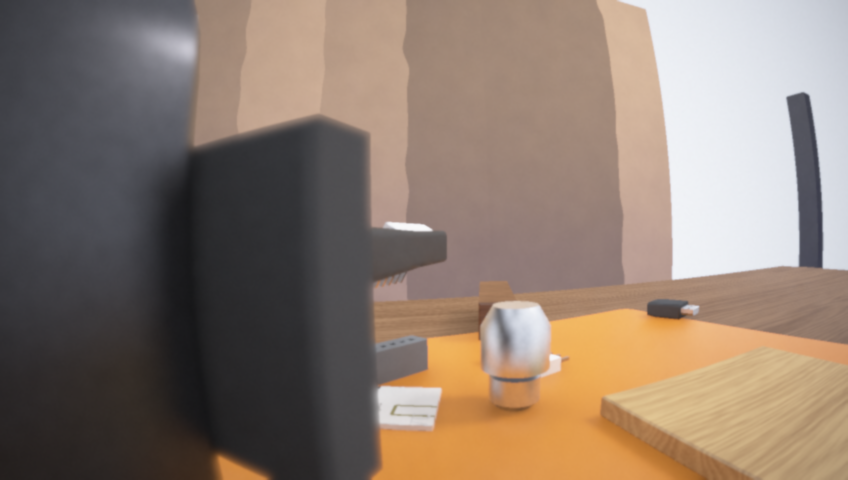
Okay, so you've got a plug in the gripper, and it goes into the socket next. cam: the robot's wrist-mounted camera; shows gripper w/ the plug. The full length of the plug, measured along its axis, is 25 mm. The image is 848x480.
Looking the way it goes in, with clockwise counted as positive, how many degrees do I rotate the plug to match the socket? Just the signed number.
+22
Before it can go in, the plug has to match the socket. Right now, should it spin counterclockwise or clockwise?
clockwise
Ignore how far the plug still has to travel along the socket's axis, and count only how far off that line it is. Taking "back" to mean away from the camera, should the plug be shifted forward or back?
back
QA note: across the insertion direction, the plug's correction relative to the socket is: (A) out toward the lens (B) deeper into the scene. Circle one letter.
B
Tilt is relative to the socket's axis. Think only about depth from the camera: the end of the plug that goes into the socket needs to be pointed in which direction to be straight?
Toward the camera
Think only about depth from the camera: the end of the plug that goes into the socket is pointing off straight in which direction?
Away from the camera
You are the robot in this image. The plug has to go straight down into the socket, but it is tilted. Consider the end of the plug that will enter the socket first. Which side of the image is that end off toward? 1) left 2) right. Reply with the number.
1
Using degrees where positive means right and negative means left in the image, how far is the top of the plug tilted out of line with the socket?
26°
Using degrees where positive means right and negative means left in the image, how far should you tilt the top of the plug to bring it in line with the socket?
-26°
